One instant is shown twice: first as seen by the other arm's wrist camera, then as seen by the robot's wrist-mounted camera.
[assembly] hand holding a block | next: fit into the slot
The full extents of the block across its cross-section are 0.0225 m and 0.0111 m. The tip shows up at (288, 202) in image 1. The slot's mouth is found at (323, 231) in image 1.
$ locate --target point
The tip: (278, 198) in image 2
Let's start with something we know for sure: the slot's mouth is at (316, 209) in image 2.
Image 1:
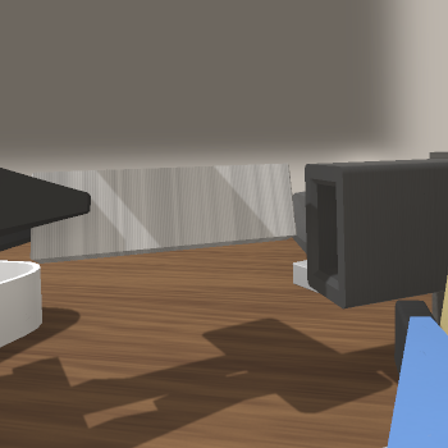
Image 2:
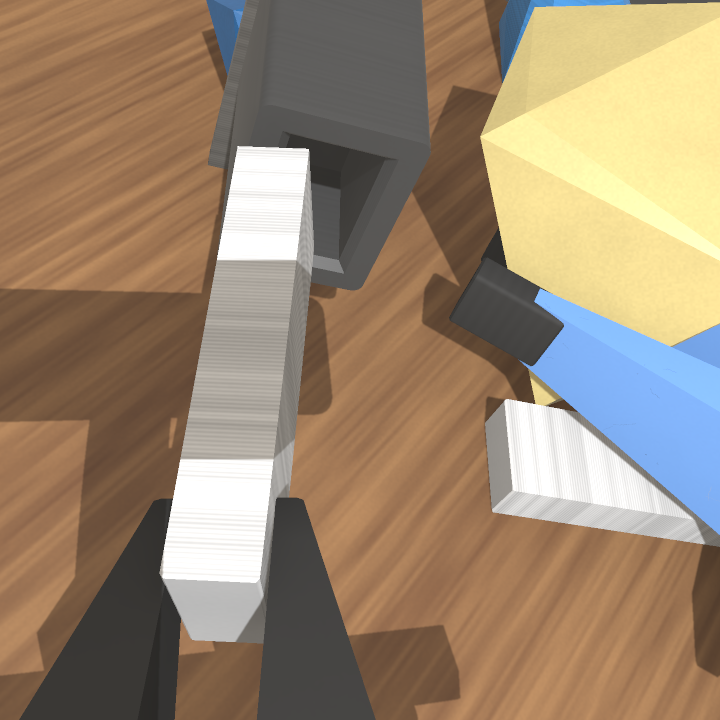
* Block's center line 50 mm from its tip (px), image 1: (116, 213)
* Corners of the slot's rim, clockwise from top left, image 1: (312, 183), (333, 187), (335, 283), (314, 270)
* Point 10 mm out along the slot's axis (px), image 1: (292, 234)
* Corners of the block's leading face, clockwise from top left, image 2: (241, 146), (306, 149), (311, 244), (253, 241)
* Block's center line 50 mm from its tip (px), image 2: (241, 466)
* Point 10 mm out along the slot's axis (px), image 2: (314, 250)
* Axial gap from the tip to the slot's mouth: 8 mm
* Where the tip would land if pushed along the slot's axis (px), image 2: (281, 163)
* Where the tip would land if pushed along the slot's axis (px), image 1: (312, 200)
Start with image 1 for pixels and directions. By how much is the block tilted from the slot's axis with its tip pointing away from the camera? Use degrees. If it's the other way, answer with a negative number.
-2
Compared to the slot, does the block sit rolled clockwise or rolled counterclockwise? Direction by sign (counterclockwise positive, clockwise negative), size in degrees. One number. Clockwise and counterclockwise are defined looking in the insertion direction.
17
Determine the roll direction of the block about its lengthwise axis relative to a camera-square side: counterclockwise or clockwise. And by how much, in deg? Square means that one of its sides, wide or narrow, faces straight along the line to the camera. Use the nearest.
Counterclockwise, 11°
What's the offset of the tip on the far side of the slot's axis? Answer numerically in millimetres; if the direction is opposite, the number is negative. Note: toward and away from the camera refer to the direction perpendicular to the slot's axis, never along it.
7
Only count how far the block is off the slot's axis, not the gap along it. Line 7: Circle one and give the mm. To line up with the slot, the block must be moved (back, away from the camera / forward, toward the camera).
Forward, toward the camera, 7 mm
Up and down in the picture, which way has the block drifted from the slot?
Up
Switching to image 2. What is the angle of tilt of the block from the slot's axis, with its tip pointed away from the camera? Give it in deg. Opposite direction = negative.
1
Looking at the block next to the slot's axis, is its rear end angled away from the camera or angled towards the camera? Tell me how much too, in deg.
Towards, 1°
